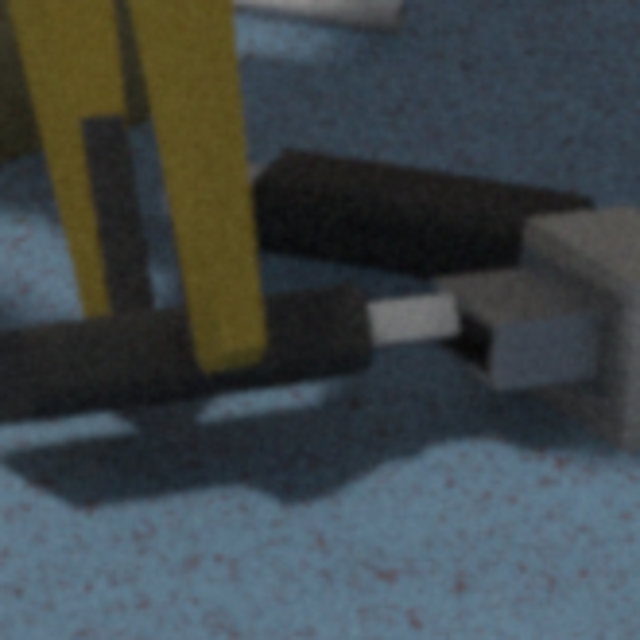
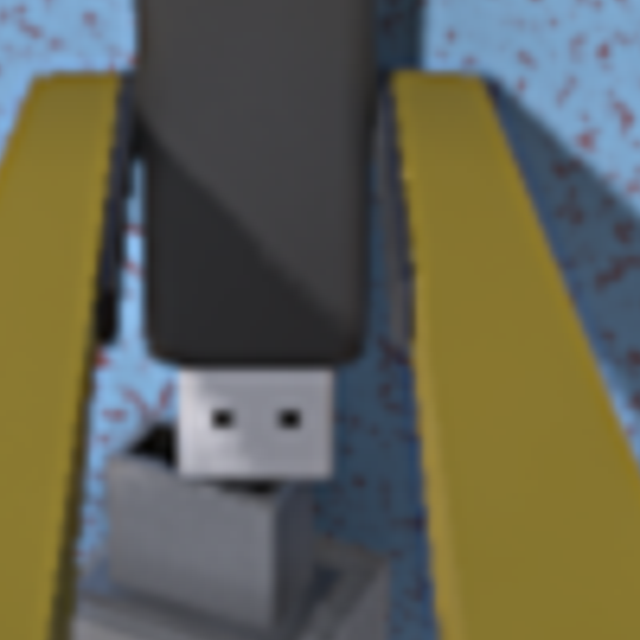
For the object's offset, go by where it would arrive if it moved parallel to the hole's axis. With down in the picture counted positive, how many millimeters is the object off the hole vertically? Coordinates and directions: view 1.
-2.1 mm

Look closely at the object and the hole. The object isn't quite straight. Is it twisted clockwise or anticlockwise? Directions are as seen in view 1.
anticlockwise

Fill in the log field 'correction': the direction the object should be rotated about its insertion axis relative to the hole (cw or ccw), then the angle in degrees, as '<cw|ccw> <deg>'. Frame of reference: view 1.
cw 26

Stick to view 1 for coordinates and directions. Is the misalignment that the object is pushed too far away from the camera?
Yes
